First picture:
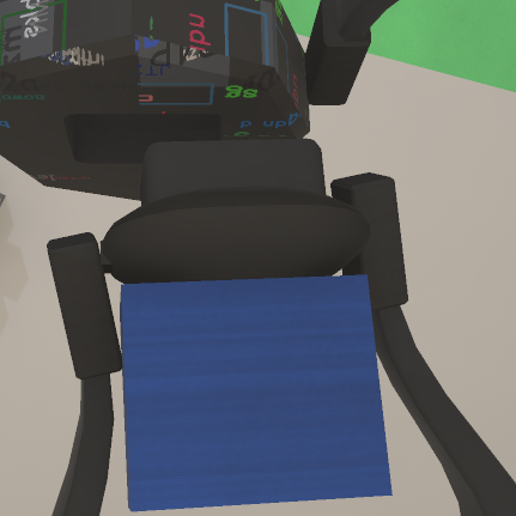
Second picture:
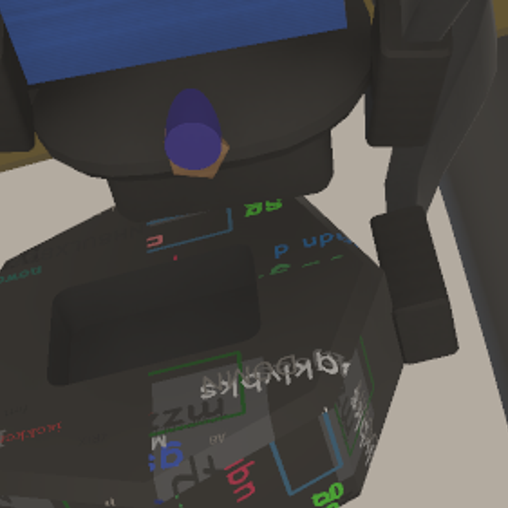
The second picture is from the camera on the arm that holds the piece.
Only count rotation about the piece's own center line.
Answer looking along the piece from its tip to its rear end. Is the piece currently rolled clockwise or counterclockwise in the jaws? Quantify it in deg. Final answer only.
Counterclockwise, 0.1°
